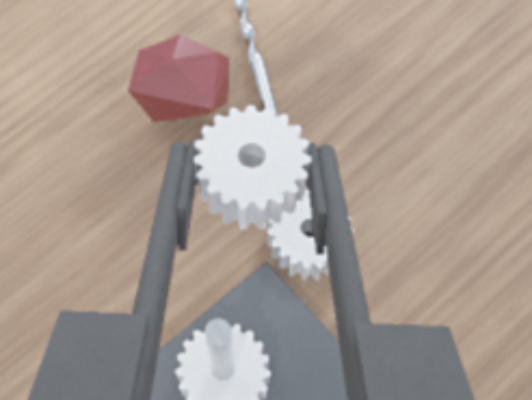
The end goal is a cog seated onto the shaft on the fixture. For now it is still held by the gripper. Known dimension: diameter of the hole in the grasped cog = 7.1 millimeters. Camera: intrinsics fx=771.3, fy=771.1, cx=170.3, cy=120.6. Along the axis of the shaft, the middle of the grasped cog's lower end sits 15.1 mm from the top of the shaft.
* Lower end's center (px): (251, 178)
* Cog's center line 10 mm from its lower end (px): (251, 160)
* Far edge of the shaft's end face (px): (218, 318)
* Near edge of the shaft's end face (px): (218, 346)
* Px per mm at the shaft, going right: 4.0
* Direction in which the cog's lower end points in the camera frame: [0.09, 0.50, 0.86]
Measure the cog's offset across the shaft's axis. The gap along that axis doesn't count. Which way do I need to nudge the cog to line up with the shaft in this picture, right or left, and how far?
Left, 9.9 mm
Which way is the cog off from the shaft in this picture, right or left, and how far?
Right, 9.9 mm
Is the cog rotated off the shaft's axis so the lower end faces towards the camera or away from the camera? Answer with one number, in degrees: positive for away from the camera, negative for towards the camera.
-1
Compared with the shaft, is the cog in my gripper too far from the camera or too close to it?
It's too far from the camera.
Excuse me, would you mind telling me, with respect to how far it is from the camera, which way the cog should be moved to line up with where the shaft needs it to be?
Nearer the camera
